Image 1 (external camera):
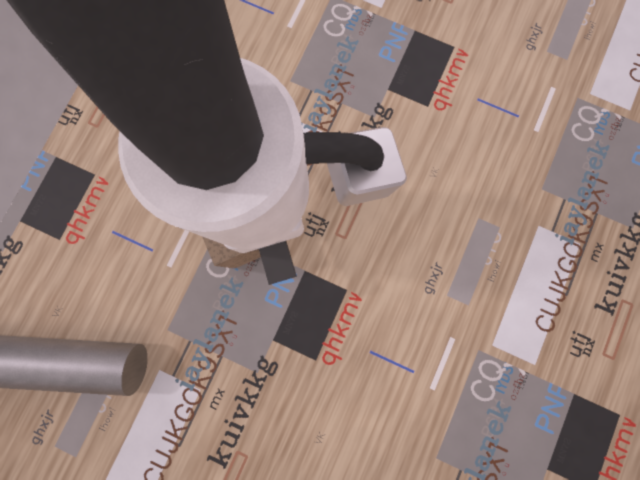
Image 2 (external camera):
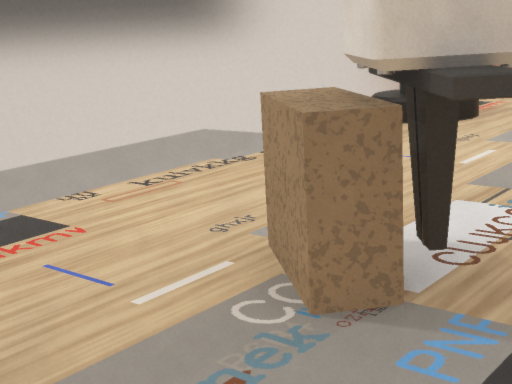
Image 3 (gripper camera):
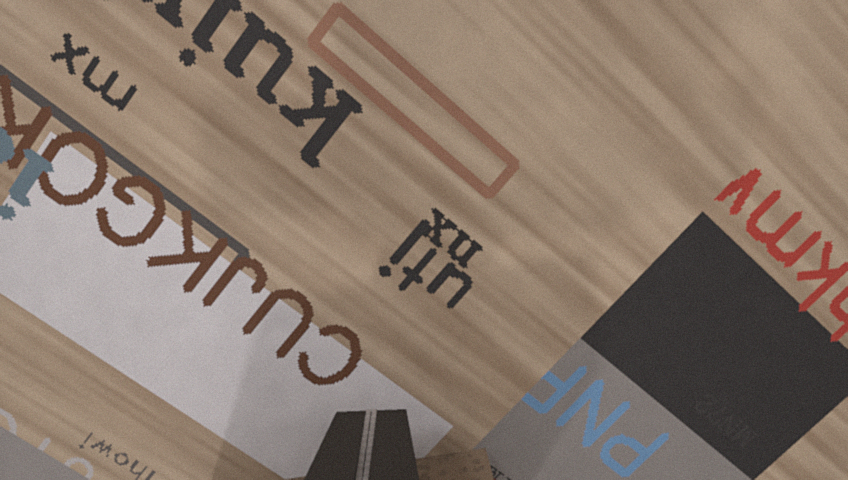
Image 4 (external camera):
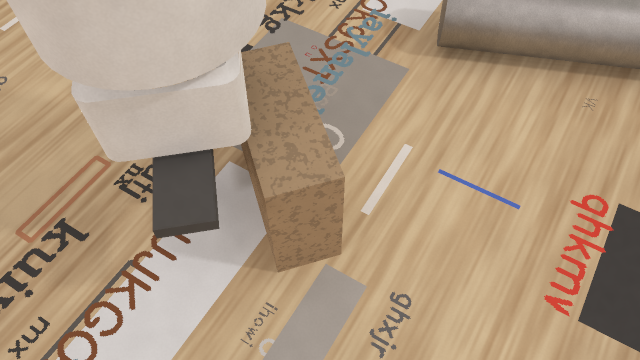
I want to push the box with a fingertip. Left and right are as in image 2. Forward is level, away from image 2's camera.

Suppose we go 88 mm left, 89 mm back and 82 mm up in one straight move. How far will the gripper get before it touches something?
About 19 mm
